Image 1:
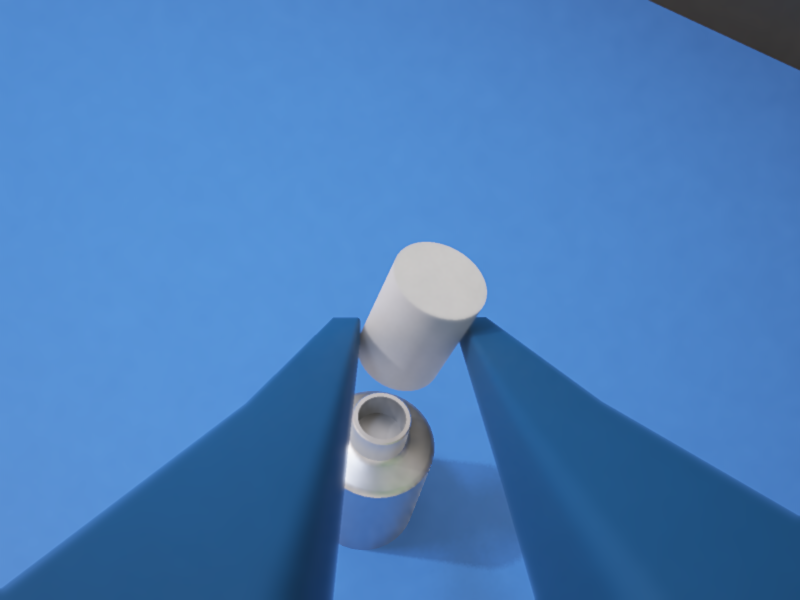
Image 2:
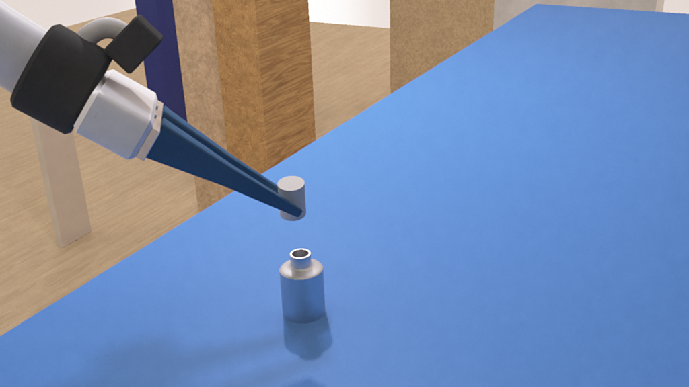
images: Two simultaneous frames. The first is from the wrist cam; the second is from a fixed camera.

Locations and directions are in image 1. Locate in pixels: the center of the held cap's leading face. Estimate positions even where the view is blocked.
(398, 353)
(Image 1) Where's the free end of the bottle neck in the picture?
(382, 417)
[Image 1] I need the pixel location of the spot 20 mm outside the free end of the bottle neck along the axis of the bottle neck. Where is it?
(391, 376)
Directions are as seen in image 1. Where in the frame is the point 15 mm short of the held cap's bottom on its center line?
(420, 315)
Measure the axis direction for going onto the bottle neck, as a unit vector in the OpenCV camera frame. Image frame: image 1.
[-0.14, 0.64, 0.75]
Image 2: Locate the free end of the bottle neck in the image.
(300, 253)
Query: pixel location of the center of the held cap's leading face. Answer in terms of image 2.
(293, 213)
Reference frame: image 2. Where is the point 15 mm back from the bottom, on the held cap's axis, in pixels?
(291, 197)
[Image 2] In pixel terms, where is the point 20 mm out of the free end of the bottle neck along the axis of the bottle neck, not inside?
(298, 230)
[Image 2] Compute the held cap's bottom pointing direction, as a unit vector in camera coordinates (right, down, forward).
[0.02, 0.83, 0.56]
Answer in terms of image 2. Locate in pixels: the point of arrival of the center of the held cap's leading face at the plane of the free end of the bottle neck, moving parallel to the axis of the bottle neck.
(295, 253)
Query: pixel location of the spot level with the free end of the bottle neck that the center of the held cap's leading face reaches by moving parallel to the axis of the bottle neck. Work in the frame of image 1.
(380, 428)
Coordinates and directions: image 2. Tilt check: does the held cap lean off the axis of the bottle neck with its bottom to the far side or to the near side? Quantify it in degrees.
10 degrees to the far side
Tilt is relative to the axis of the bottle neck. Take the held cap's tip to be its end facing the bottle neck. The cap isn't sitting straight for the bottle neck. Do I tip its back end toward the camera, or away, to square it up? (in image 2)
Away
